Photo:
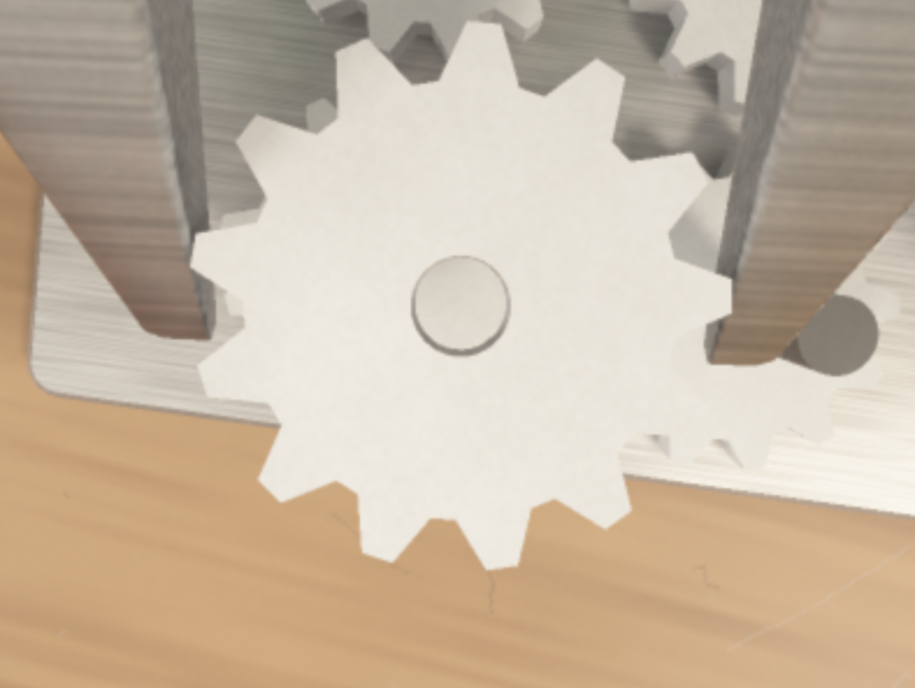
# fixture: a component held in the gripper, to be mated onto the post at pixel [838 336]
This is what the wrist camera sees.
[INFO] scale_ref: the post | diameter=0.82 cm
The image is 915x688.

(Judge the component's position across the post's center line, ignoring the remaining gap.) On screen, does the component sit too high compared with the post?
Yes
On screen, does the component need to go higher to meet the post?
No
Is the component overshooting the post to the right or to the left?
left
